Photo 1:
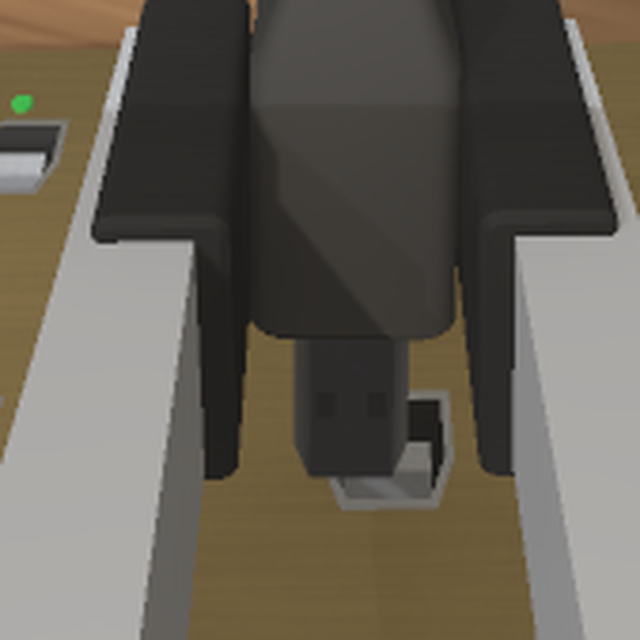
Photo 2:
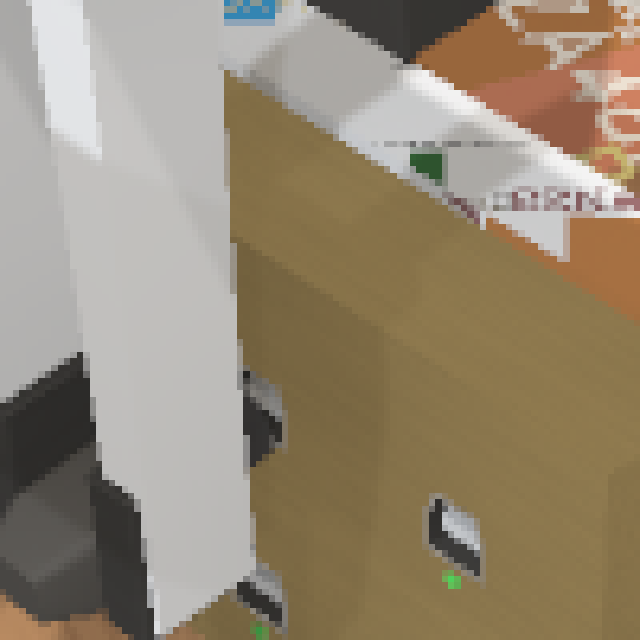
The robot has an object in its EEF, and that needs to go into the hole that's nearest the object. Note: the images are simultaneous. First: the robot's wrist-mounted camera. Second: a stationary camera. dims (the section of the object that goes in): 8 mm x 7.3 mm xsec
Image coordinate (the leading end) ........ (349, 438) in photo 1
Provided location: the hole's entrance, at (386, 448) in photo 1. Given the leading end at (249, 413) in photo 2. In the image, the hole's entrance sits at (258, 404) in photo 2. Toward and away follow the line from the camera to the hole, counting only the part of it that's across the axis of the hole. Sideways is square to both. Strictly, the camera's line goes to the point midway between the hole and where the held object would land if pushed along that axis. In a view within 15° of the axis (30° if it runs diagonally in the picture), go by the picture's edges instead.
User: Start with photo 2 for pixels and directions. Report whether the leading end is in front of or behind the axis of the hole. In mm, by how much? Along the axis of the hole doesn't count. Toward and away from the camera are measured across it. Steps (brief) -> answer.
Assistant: Photo 2: leading end at (249, 413), hole at (258, 404)
Photo 1: leading end at (349, 438), hole at (386, 448)
Let g be the gap along the axis, d the offset away from photo 2's camera, and s the offset downward in photo 2
s ≈ 0.4 mm
In photo 2 it looks 1.4 mm out along the axis: 0.85 g + 0.53 d = 1.4
In photo 1 it looks -2.6 mm across the axis (right is positive): 0.66 d - 0.75 s = -2.6
Solving: g = 3.8 mm, d = -3.5 mm
Answer: in front, 3.5 mm
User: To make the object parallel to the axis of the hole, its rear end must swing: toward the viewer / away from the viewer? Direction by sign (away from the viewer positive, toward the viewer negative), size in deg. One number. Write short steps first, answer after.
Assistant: Leading end at (249, 413)
30 mm back along its center line: (56, 555)
If it were straight, that would be at (56, 523)
The difference has a component of 19.0 px away from the viewer
At about 4.24 px/mm, that's 19.0 / 4.24 = 4.5 mm
Its rear end leans asin(4.5 / 30) = 9° that way, so its leading end points toward the viewer
Answer: -9
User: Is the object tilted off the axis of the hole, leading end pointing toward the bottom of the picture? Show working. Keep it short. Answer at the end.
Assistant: Leading end at (249, 413)
30 mm back along its center line: (56, 555)
If it were straight, that would be at (56, 523)
The difference has a component of 27.9 px toward the bottom of the picture
At about 8.65 px/mm, that's 27.9 / 8.65 = 3.2 mm
Its rear end leans asin(3.2 / 30) = 6° that way, so its leading end points toward the top of the picture
Answer: no
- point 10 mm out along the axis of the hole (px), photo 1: (386, 342)
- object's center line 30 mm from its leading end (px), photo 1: (354, 35)
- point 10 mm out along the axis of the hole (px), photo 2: (196, 440)
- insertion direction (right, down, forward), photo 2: [0.70, -0.37, 0.62]
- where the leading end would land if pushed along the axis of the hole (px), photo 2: (273, 399)
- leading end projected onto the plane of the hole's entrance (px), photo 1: (350, 479)
